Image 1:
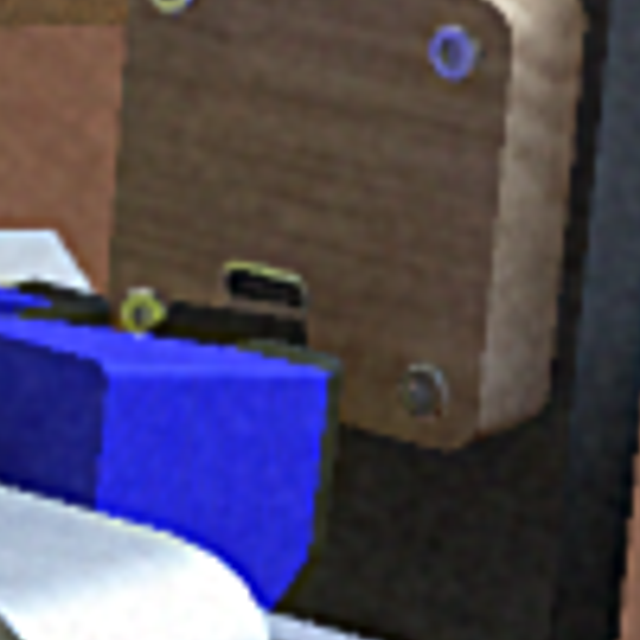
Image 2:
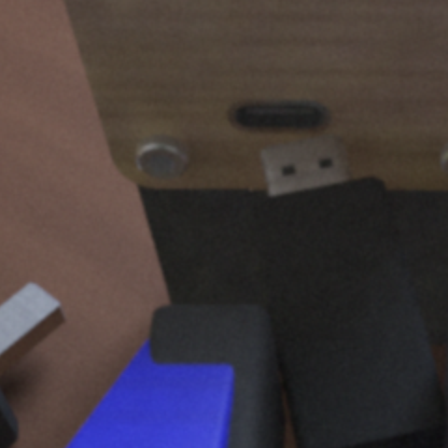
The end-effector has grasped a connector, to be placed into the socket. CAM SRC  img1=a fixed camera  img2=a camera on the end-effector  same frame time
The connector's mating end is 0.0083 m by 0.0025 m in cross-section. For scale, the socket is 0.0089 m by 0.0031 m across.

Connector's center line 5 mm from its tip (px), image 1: (247, 334)
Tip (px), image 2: (301, 145)
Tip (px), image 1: (266, 313)
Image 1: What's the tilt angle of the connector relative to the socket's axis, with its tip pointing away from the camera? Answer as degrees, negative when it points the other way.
8
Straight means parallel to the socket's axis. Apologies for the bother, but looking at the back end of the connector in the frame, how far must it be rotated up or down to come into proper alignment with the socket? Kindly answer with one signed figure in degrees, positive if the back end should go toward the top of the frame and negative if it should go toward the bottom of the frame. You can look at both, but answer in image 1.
+16°
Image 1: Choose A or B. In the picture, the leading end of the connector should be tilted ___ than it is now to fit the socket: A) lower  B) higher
A
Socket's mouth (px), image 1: (264, 290)
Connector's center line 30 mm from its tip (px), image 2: (369, 427)
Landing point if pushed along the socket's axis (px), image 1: (283, 307)
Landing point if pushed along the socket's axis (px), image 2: (302, 125)
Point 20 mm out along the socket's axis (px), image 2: (265, 278)
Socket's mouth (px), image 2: (279, 116)
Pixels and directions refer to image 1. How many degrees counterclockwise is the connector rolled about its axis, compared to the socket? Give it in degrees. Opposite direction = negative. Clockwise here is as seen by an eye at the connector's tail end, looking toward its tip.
0
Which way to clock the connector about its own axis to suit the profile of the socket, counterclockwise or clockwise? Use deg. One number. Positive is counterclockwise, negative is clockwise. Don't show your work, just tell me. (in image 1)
0
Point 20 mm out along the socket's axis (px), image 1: (141, 331)
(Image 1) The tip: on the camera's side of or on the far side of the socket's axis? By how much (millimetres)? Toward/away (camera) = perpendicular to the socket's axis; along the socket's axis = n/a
Camera's side, 1.4 mm
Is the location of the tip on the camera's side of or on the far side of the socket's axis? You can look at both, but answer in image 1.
Camera's side
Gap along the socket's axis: 2.8 mm
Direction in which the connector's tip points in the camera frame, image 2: [-0.24, -0.90, 0.38]
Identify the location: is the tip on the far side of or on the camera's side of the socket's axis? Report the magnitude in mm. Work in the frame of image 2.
Far side, 0.8 mm
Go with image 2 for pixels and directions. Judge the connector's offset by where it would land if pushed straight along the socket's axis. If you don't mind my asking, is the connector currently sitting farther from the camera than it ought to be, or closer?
farther
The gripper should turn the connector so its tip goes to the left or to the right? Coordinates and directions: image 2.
So the tip goes to the right.
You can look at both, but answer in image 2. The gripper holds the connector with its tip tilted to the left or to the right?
The tip is tilted to the left.
